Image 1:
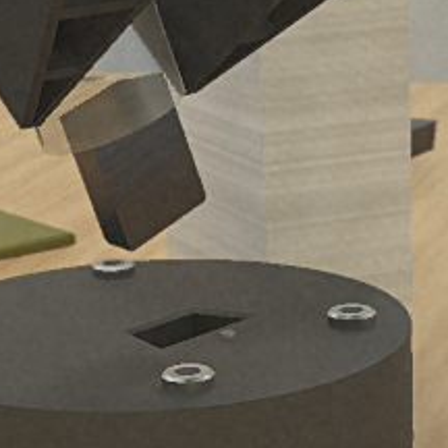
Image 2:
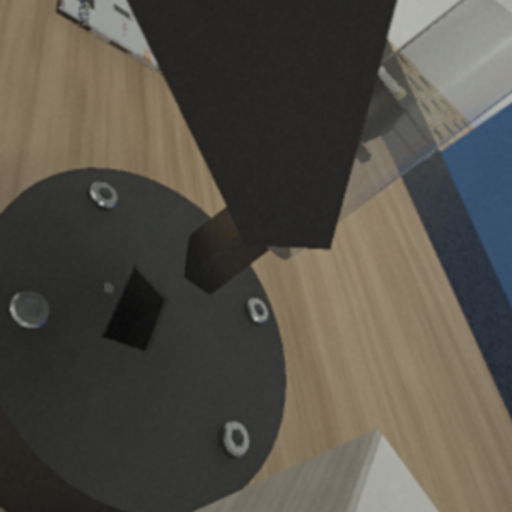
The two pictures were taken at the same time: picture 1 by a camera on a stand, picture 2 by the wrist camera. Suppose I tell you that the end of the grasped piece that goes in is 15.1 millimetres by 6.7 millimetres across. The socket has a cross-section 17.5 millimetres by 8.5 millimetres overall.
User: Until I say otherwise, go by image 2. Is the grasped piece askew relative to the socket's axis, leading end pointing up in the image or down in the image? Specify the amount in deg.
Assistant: 0 deg

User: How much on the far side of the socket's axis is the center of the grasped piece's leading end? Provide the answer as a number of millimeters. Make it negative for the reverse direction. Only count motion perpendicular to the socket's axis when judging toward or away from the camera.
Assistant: +4

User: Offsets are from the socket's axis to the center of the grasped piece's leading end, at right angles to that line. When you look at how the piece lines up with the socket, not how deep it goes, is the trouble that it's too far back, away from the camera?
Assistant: Yes

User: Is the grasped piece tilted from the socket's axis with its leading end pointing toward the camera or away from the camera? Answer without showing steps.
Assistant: toward

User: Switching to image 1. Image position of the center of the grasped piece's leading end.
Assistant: (152, 225)

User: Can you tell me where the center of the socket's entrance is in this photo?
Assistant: (184, 325)

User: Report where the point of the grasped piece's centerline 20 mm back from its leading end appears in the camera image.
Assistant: (101, 85)

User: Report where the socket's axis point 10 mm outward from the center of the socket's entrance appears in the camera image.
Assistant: (181, 252)

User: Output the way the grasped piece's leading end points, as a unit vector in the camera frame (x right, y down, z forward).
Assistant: [0.34, 0.88, 0.33]

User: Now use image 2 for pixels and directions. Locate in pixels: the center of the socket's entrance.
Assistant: (140, 310)

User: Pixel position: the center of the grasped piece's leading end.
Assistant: (197, 267)

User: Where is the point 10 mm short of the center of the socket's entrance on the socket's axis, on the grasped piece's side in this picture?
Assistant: (172, 286)

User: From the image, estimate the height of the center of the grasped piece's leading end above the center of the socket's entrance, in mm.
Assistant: 14 mm

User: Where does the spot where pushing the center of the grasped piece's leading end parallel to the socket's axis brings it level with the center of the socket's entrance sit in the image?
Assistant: (152, 302)

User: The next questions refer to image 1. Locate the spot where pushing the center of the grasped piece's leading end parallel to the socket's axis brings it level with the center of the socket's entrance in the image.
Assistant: (158, 329)
